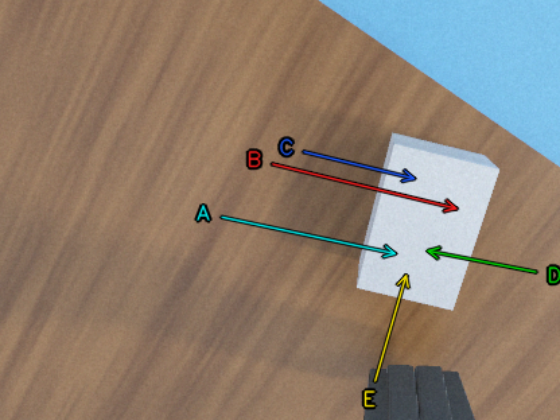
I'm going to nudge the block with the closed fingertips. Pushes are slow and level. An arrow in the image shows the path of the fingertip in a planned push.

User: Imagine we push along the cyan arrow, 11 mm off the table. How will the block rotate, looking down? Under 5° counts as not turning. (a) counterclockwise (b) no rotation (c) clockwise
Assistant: a
